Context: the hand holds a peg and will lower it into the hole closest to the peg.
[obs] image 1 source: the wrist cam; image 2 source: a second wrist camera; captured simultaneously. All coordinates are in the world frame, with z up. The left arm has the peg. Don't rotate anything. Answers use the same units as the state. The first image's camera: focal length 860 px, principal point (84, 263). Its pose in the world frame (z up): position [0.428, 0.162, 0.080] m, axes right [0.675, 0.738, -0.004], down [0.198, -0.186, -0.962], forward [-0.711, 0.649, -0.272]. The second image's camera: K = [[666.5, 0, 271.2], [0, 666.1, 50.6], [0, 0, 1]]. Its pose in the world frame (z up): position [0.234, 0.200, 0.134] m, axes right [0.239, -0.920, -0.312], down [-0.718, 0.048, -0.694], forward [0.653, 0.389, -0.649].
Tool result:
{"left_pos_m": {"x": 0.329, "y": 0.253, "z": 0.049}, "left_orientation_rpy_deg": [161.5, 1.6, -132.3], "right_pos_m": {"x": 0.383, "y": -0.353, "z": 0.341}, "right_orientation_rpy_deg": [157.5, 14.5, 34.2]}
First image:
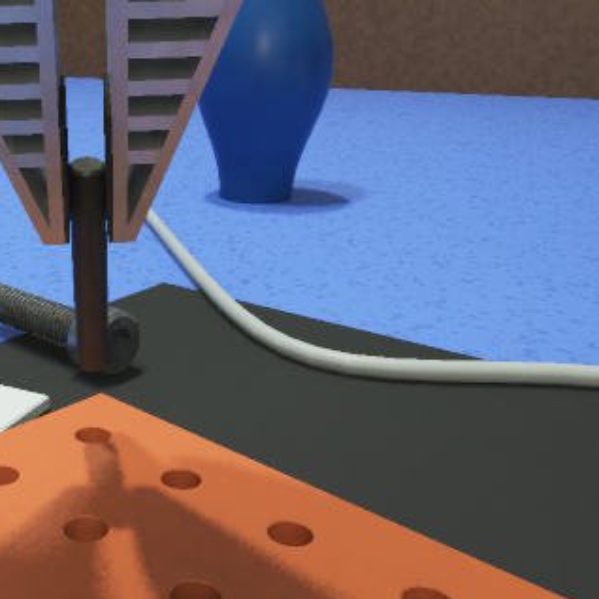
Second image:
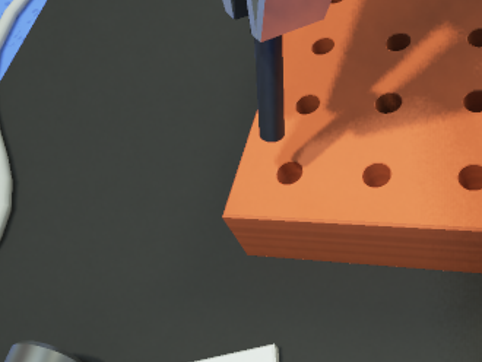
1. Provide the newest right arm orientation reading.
[157.5, 14.5, 34.2]
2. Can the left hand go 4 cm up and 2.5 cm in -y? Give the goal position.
{"x": 0.329, "y": 0.228, "z": 0.089}
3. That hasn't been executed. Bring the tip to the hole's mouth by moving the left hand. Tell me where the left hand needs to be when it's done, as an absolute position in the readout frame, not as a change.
{"x": 0.329, "y": 0.253, "z": 0.034}
